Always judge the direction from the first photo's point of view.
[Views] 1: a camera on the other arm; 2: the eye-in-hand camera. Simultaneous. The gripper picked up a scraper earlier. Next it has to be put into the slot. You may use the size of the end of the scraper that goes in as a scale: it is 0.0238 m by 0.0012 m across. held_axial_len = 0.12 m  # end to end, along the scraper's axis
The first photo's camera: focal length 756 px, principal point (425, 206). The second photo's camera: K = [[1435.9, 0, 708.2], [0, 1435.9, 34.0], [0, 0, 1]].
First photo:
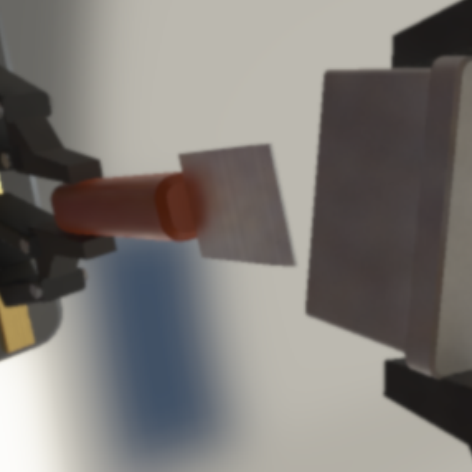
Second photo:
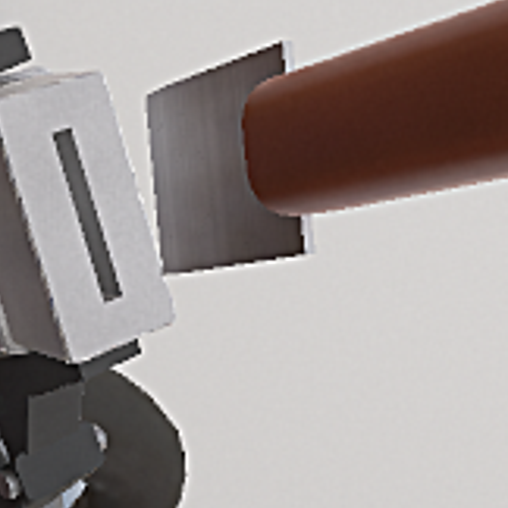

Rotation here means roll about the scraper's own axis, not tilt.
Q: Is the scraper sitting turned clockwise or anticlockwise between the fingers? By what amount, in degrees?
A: 0.2° anticlockwise
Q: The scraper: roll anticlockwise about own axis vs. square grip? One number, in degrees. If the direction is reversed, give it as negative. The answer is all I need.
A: 0.2
